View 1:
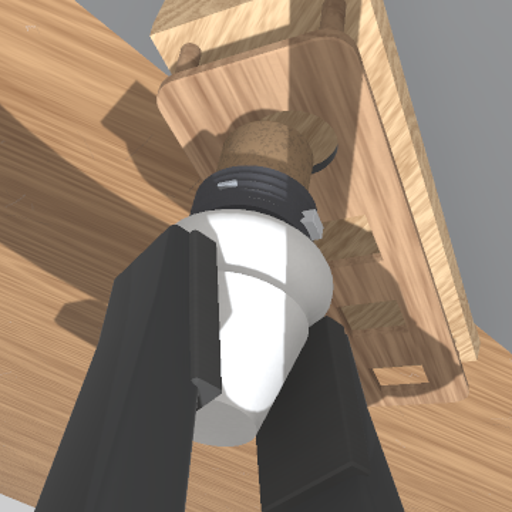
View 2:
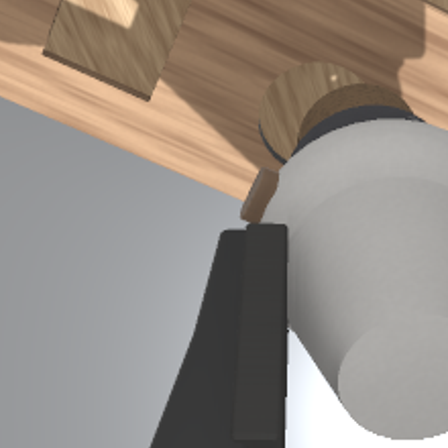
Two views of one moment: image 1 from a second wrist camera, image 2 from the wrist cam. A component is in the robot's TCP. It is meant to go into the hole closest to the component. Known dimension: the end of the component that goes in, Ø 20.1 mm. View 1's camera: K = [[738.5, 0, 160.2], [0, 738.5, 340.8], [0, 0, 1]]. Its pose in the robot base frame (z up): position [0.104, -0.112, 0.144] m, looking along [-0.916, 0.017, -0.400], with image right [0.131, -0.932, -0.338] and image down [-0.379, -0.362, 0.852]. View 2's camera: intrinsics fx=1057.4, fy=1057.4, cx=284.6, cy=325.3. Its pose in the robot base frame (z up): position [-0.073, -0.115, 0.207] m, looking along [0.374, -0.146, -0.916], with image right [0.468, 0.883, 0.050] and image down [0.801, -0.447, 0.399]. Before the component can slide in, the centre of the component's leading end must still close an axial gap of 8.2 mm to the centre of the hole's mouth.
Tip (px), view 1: (267, 155)
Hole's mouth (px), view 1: (292, 145)
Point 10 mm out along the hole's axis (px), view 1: (288, 177)
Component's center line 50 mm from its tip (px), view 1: (225, 341)
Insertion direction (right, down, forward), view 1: [0.18, -0.85, 0.50]
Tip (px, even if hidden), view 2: (358, 140)
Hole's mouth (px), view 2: (317, 120)
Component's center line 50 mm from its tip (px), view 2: (396, 299)
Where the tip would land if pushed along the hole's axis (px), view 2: (356, 121)
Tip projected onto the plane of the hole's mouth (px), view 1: (271, 128)
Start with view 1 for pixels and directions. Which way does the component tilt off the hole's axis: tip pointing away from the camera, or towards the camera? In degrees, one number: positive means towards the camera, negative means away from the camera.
-2
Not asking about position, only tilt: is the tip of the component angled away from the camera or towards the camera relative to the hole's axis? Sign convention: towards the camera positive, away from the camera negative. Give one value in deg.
-2
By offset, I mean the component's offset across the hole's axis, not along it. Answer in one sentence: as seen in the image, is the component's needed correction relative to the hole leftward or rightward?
Its needed correction is rightward.
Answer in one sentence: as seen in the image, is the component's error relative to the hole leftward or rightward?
Its error is leftward.
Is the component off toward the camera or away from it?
toward
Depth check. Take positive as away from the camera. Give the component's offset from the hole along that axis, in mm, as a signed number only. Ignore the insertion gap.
-4
